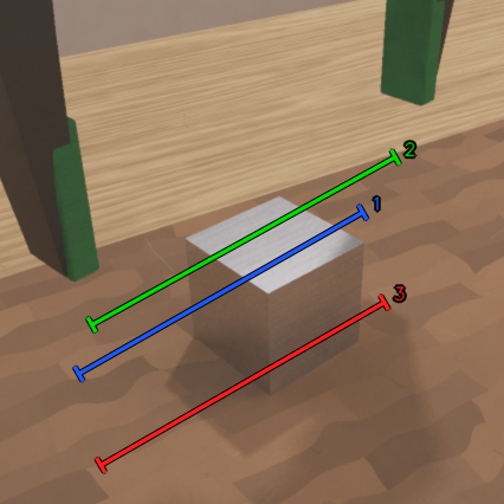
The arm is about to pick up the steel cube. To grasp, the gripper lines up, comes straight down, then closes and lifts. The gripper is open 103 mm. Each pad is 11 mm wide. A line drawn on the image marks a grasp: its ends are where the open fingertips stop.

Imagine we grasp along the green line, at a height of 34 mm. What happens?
The fingers miss it, and close on air.
